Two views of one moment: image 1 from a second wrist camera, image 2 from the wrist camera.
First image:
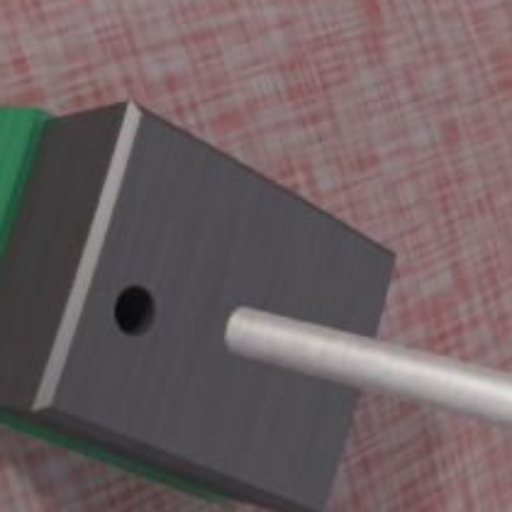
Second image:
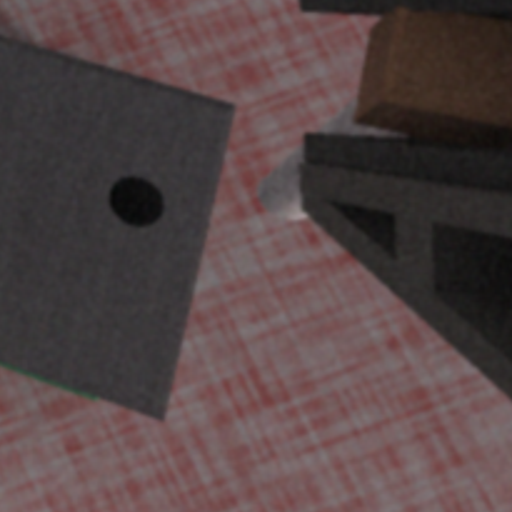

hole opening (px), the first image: (135,310)
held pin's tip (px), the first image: (238,330)
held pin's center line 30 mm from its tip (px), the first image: (462,389)
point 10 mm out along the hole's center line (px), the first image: (176,313)
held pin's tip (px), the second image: (286,195)
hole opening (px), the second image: (136,201)
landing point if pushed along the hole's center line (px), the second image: (166,190)
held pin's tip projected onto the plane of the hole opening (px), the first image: (110,321)
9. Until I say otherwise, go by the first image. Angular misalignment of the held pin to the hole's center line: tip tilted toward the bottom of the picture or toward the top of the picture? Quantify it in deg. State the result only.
up, 8.8°
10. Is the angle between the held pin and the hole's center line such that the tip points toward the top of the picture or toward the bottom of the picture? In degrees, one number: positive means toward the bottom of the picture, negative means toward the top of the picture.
-8.8
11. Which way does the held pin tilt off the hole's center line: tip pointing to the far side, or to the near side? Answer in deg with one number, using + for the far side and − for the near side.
-18.2
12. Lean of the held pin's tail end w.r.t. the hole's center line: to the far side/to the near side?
far side
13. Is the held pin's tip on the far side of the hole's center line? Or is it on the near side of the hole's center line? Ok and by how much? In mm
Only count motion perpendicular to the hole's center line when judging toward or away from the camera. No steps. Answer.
near side, 4 mm
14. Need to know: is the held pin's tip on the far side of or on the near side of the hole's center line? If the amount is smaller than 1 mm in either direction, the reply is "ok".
near side
